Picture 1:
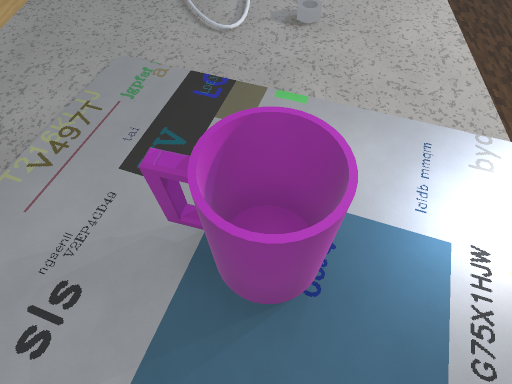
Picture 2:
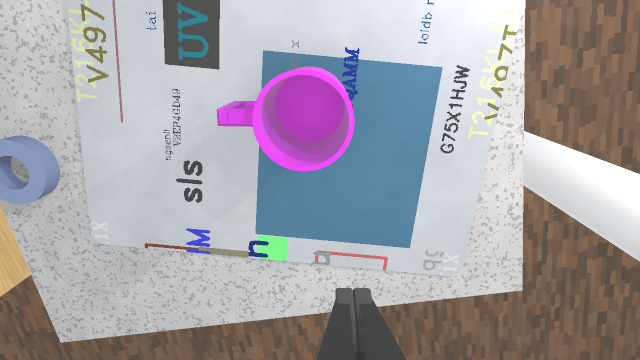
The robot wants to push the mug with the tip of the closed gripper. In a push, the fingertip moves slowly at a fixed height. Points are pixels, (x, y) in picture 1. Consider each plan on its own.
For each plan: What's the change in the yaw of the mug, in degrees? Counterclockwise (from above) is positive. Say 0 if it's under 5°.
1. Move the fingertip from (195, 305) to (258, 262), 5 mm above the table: 43
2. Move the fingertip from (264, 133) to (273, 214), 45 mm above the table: -26
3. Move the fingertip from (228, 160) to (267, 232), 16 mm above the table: -44
